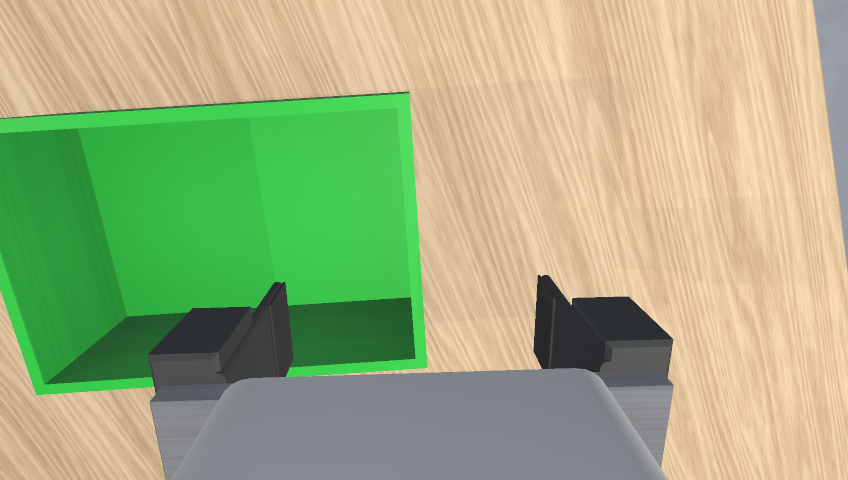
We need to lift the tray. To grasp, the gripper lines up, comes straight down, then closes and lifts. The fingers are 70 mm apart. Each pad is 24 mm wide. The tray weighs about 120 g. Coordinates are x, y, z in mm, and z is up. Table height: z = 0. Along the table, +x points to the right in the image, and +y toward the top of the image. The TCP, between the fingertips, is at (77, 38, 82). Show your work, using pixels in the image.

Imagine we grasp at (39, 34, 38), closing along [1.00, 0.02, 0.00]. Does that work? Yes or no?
Open fingertips: (213, 277) and (403, 272)
Their height above the table: 38 mm
Way in: a finger hits the tray at (408, 260).
Answer: No
